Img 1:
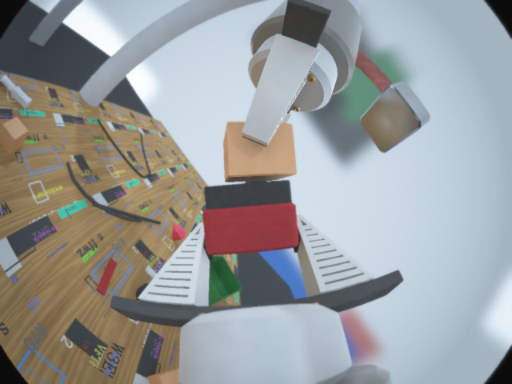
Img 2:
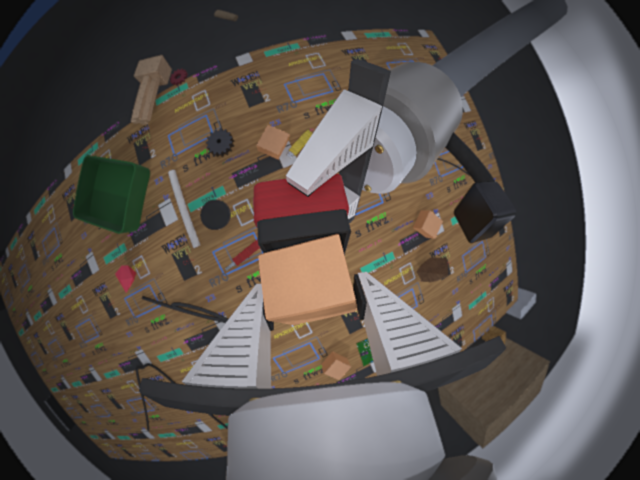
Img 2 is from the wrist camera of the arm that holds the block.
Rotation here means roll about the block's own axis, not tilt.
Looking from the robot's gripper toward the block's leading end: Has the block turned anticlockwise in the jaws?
Yes
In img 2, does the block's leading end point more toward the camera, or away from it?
Away
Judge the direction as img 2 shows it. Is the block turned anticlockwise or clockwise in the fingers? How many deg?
Anticlockwise, 11°
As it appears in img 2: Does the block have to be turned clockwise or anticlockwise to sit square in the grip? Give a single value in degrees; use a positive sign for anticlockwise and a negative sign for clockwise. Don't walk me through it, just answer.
-11
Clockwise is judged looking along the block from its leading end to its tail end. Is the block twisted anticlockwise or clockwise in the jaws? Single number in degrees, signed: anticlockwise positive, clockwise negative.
-11
